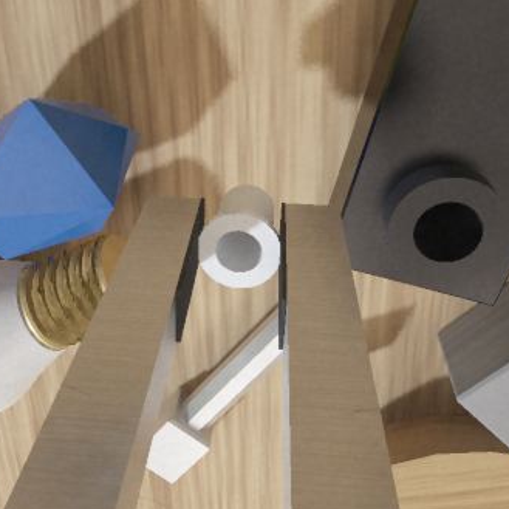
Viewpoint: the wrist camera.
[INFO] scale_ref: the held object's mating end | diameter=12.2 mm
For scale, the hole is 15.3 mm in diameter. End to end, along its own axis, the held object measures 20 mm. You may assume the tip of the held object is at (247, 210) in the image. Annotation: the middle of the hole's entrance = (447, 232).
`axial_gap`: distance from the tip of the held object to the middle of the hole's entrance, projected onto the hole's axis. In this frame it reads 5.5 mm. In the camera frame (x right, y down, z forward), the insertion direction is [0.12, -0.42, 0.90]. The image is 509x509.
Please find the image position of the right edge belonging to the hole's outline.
(483, 228)
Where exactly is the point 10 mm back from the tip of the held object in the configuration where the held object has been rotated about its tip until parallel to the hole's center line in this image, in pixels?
(243, 229)
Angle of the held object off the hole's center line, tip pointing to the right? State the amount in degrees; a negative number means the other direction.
0
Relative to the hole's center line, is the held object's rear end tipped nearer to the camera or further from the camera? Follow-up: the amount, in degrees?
1° further
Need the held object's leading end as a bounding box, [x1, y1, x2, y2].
[220, 184, 274, 234]
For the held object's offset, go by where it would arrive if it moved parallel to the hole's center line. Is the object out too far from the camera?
No
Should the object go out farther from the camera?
Yes
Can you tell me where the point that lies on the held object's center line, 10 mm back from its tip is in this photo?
(243, 230)
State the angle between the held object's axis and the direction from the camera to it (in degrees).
25
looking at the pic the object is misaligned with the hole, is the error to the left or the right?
to the left
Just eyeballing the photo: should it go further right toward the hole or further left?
It should go further right.
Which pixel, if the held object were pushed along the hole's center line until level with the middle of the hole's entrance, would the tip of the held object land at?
(249, 200)
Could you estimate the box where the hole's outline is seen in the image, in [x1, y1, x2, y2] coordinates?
[413, 202, 483, 262]
